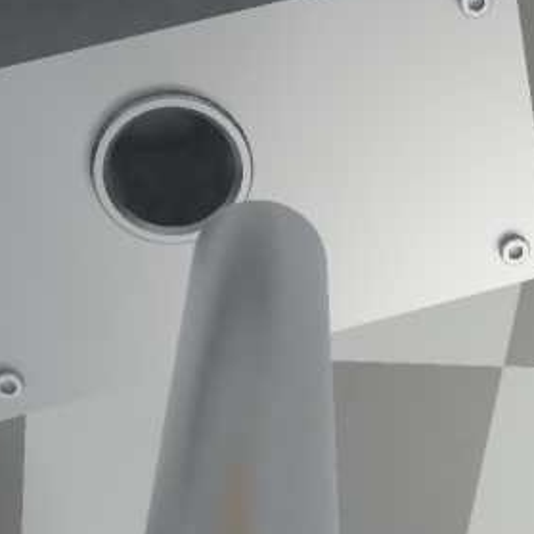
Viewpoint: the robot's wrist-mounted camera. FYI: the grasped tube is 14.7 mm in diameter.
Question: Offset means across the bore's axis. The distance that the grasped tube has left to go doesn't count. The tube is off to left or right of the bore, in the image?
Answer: Right

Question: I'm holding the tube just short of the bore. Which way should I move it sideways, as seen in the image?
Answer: Left.

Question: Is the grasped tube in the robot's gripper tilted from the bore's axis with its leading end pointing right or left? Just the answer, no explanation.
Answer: right

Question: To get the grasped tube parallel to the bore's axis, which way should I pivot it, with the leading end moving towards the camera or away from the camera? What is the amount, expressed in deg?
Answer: 9 degrees towards

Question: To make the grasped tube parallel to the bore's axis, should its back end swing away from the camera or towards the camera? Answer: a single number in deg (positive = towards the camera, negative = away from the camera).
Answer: -9

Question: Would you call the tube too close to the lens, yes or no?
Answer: Yes

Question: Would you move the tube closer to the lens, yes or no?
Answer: No
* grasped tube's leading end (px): [260, 264]
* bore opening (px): [173, 172]
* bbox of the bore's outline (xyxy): [109, 113, 236, 229]
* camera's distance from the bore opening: 21.7 cm
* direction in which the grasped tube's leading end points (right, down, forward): [-0.12, -0.47, 0.87]
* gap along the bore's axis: 36 mm
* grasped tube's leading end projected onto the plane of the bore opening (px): [218, 136]
